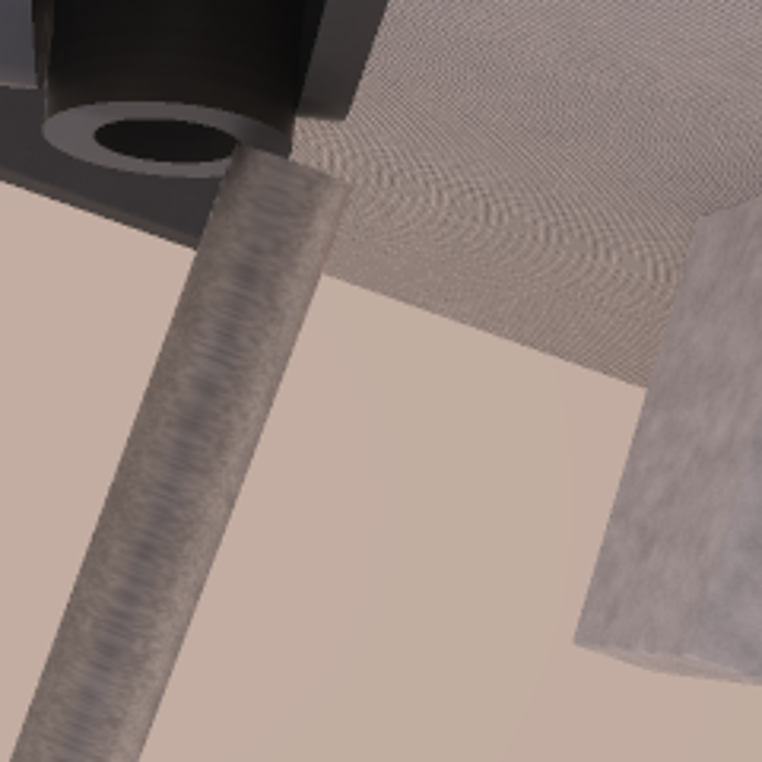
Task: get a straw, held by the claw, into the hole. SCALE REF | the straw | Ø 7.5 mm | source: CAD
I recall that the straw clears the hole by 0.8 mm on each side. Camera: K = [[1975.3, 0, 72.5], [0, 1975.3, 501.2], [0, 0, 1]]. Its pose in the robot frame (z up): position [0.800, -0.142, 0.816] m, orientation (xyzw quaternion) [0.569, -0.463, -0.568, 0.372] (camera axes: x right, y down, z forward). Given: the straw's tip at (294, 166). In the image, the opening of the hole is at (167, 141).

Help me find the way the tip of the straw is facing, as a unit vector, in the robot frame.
[0.20, -0.06, -0.98]
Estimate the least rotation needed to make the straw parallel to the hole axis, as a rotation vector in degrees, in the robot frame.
[16, 12, 2]
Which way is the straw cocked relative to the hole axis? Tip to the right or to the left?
right
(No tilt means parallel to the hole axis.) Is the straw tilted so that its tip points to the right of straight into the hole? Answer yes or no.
yes
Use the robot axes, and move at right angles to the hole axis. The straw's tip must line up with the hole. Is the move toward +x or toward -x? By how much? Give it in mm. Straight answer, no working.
-x, 1.5 mm
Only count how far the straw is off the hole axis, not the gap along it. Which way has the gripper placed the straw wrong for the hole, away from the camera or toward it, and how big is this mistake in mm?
Toward the camera, 1.6 mm.
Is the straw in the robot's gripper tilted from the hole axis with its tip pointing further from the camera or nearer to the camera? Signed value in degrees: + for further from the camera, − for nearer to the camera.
-13
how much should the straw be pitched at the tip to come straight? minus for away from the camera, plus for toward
-13°
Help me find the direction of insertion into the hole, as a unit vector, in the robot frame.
[-0.01, 0.22, -0.98]
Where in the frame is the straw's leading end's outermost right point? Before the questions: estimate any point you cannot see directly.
(354, 187)
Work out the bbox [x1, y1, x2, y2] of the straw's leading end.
[235, 144, 354, 188]
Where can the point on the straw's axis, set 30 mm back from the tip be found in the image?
(122, 631)
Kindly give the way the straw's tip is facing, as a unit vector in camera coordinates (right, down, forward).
[0.34, -0.93, -0.13]
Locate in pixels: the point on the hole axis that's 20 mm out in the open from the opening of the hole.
(138, 466)
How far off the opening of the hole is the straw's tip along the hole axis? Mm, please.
1.4 mm
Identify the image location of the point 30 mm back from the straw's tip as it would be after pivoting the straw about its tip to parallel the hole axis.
(253, 669)
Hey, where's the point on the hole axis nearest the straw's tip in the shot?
(165, 164)
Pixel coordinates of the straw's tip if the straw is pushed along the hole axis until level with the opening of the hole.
(296, 143)
